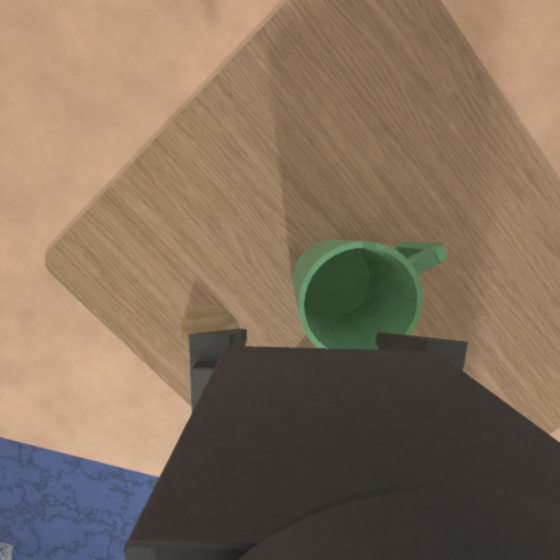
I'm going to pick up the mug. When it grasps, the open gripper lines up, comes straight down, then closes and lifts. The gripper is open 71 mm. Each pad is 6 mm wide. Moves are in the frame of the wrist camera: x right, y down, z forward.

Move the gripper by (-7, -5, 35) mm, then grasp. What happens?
It's held firmly, and lifts cleanly.

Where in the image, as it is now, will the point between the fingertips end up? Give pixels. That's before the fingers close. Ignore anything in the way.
(295, 318)

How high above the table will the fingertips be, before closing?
64 mm

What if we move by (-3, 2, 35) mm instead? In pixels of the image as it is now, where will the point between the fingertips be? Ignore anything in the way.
(300, 328)

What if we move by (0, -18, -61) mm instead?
(337, 325)

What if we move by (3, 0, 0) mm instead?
(317, 336)

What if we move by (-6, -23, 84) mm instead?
(293, 289)
